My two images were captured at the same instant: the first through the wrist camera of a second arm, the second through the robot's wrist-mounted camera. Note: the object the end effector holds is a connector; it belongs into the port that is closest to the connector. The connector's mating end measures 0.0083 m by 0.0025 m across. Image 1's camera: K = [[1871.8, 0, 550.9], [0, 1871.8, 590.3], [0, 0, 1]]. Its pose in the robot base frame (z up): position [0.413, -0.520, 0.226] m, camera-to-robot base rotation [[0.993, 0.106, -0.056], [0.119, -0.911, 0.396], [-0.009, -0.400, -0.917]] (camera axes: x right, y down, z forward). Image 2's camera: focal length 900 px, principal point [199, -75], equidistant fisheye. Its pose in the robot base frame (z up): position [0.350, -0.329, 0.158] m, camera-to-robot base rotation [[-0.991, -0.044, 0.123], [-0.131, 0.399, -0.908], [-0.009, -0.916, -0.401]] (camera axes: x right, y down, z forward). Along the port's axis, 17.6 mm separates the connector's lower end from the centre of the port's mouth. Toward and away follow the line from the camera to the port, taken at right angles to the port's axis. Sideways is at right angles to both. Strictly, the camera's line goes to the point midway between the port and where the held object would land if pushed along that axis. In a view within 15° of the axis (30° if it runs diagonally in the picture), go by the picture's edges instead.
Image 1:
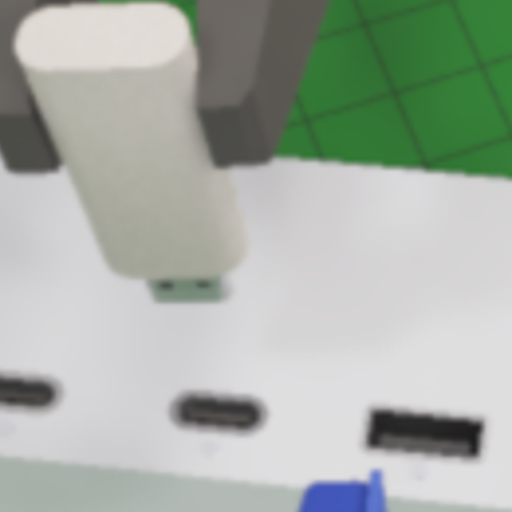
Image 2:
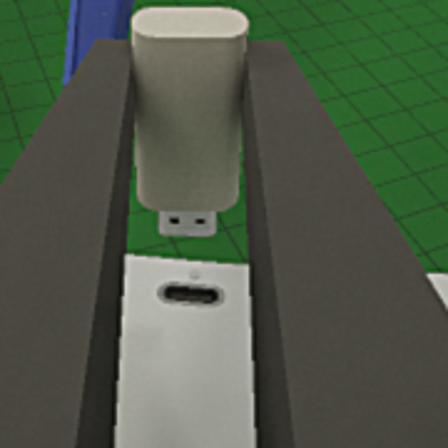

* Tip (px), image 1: [192, 294]
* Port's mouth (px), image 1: [218, 412]
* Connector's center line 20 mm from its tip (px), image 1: [146, 163]
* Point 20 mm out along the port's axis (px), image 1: [183, 312]
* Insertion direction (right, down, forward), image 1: [0.01, 0.40, 0.92]
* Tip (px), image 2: [187, 230]
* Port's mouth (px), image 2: [191, 294]
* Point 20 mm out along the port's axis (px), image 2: [189, 202]
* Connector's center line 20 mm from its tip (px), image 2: [188, 124]
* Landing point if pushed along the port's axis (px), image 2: [189, 311]
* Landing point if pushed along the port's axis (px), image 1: [222, 383]
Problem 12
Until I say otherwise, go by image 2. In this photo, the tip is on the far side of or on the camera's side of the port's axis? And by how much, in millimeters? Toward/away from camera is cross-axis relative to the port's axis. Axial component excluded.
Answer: 4 mm to the camera's side
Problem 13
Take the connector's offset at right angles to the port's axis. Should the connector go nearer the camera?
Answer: No
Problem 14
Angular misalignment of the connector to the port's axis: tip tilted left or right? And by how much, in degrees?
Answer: 1 degree left
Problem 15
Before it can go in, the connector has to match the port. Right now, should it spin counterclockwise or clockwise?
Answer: clockwise
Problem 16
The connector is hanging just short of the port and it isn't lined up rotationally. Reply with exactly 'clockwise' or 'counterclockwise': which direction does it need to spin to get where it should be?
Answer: clockwise
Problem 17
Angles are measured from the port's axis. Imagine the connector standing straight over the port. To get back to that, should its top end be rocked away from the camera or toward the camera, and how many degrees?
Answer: Away from the camera, 3 degrees.
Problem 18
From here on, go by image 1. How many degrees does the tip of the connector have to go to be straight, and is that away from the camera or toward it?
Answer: 3°, away from the camera
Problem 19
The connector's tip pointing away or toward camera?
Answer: toward
